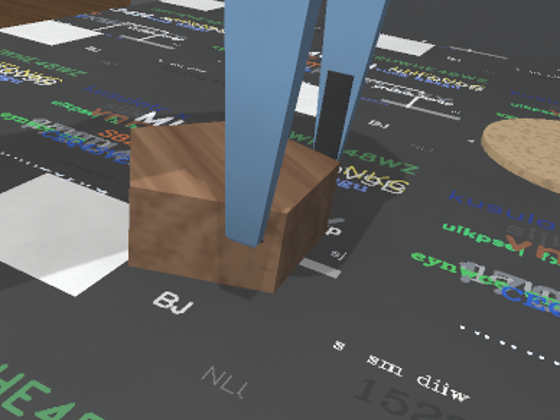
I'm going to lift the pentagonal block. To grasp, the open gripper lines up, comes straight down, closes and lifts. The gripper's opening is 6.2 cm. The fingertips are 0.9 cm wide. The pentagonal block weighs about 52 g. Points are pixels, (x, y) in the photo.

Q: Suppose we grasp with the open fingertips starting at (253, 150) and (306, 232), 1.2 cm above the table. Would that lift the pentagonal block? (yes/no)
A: no
